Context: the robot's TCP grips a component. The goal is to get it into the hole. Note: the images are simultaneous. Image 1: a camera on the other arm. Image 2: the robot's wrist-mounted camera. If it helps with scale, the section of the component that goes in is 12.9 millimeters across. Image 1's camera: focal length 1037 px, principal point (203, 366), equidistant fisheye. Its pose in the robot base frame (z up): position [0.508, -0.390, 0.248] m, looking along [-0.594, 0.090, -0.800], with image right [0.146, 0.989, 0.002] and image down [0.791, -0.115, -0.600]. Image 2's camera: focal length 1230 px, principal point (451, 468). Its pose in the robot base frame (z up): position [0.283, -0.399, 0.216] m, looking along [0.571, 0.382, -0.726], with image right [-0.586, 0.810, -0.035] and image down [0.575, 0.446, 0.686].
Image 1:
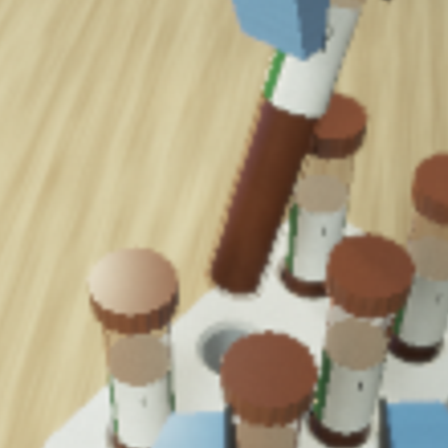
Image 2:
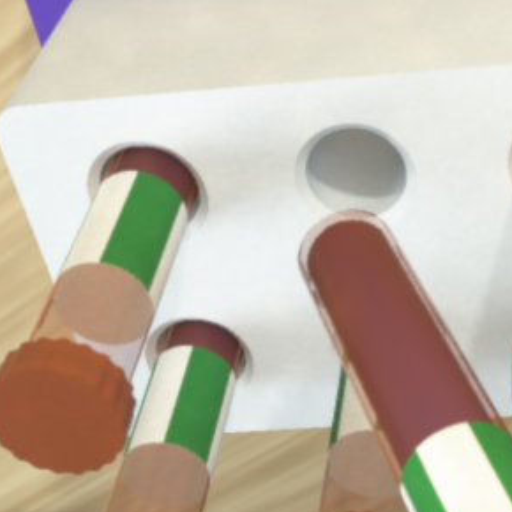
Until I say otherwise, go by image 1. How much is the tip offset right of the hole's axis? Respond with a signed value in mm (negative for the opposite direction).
-0.8

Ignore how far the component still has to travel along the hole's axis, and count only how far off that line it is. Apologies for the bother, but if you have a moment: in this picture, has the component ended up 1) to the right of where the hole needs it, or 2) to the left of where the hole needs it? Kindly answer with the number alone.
2

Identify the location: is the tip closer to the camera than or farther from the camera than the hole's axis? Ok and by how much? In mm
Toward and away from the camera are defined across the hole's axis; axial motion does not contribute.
Farther, 1.5 mm

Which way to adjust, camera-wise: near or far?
Near.

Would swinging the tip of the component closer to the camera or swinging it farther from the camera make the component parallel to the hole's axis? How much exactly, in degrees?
Farther, 16.3°

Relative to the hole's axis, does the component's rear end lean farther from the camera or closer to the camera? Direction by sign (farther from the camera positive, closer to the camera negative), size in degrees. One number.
16.3
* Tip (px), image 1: (232, 285)
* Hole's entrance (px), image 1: (233, 349)
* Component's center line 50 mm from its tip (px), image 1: (303, 72)
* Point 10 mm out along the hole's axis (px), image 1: (234, 321)
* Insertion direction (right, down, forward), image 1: [0.00, 0.60, 0.80]
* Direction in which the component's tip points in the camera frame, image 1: [-0.26, 0.77, 0.59]
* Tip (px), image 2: (344, 250)
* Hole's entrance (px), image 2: (355, 179)
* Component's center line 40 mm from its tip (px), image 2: (447, 446)
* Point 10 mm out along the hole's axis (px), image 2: (348, 217)
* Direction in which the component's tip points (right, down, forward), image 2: [-0.33, -0.64, 0.69]
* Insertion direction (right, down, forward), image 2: [0.03, -0.69, 0.73]
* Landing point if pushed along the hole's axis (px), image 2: (358, 170)
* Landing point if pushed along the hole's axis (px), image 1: (230, 343)
